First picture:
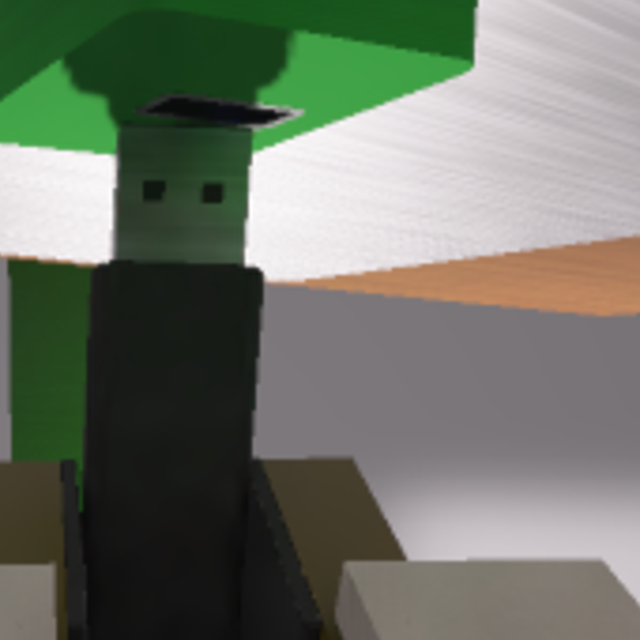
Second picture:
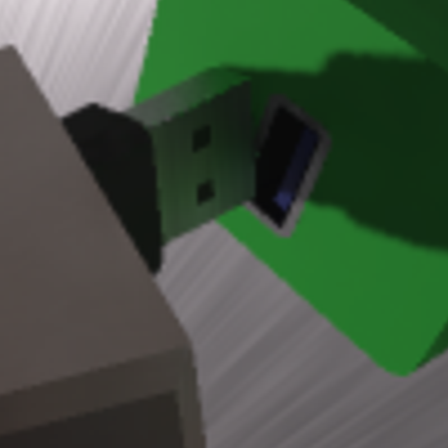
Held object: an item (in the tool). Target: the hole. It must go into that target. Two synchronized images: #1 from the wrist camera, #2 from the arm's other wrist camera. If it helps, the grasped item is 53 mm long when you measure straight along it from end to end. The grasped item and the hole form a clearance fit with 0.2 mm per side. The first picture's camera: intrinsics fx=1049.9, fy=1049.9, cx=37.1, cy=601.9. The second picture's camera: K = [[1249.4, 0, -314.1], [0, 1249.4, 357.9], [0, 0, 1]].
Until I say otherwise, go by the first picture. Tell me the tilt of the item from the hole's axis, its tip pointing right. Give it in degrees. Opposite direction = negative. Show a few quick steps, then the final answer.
Tip at [183, 130]
30 mm back along its center line: [164, 462]
If it were straight, that would be at [179, 463]
The difference has a component of 14.2 px left
At about 10.48 px/mm, that's 14.2 / 10.48 = 1.4 mm
Its rear end leans asin(1.4 / 30) = 3° that way, so its tip points right
Answer: 3
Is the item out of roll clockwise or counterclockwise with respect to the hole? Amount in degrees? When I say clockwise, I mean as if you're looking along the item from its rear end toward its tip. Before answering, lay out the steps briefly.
Across its tip, its midline runs from [117, 128] to [249, 133]
Matched to the hole, that would run from [126, 121] to [238, 139]
So it's rolled about 25° counterclockwise
Answer: Counterclockwise, 25°
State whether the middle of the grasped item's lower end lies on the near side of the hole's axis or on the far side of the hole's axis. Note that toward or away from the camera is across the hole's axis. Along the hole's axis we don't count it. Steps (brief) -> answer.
The first picture: tip at [183, 130], hole at [220, 111]
The second picture: tip at [236, 131], hole at [280, 168]
Let g be the gap along the axis, d the offset away from the first picture's camera, and s the offset to the right in the first picture
s ≈ -3.2 mm
In the first picture it looks 1.4 mm out along the axis: 0.97 g + 0.25 d = 1.4
In the second picture it looks -4.8 mm across the axis (down is positive): -0.52 d + 0.85 s = -4.8
Solving: g = 0.4 mm, d = 4.0 mm
Answer: Far side
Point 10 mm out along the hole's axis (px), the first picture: [217, 232]
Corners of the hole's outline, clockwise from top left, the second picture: [279, 101], [322, 136], [282, 230], [243, 196]
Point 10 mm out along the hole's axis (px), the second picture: [190, 221]
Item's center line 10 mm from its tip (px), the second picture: [145, 178]
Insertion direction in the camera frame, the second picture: [0.86, -0.48, 0.18]
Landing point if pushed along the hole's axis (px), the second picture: [239, 129]
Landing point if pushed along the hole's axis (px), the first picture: [183, 125]
